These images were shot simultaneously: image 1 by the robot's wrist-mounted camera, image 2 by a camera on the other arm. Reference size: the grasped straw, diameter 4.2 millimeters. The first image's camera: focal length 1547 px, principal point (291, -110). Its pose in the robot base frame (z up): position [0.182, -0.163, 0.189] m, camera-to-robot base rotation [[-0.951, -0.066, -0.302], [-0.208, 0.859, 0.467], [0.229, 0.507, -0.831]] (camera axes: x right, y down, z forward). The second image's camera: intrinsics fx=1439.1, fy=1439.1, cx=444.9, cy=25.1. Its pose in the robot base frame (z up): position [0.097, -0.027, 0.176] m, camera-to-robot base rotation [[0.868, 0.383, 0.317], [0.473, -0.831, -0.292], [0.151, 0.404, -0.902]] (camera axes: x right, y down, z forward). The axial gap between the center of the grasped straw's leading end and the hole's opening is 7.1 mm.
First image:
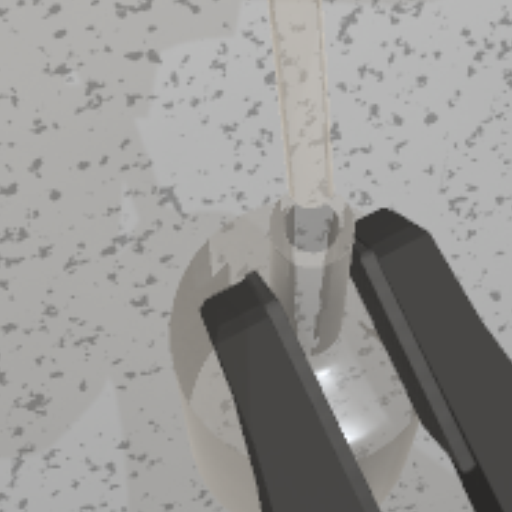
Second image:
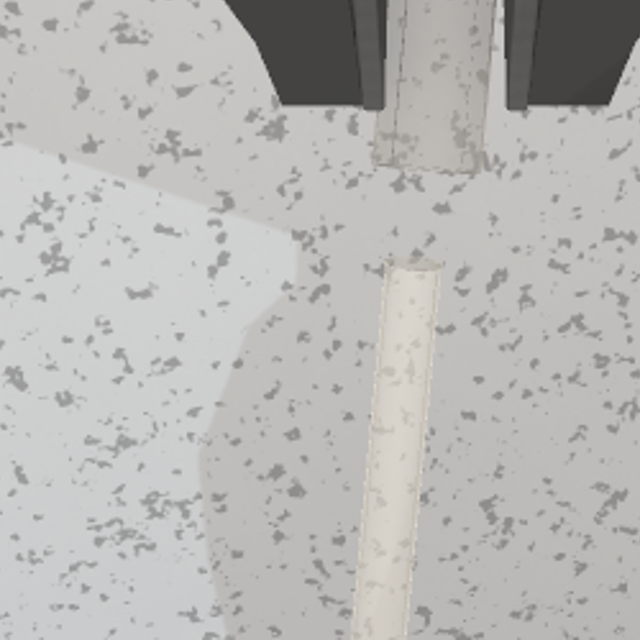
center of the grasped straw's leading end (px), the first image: (311, 187)
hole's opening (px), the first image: (312, 225)
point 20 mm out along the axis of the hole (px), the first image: (316, 145)
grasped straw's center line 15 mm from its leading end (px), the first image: (303, 102)
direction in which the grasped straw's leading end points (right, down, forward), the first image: [0.05, 0.63, 0.78]
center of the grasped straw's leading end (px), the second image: (413, 263)
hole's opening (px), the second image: (426, 169)
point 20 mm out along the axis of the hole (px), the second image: (401, 443)
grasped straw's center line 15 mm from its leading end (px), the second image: (395, 459)
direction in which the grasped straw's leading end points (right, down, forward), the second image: [0.09, -0.99, -0.08]
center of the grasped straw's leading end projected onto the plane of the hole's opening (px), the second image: (422, 168)
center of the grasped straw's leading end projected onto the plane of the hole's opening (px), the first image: (309, 214)
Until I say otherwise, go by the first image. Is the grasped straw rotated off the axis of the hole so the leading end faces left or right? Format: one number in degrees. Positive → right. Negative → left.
3.9
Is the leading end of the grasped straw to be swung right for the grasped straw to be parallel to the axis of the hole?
no
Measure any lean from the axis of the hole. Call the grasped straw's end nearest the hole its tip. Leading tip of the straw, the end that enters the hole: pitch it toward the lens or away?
Away
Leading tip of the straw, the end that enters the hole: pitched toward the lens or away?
Toward the lens
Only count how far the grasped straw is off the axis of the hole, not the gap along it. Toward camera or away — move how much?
1.1 mm toward the camera.
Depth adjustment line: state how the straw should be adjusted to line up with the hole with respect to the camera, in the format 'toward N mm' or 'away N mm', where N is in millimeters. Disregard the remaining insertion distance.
toward 1.1 mm
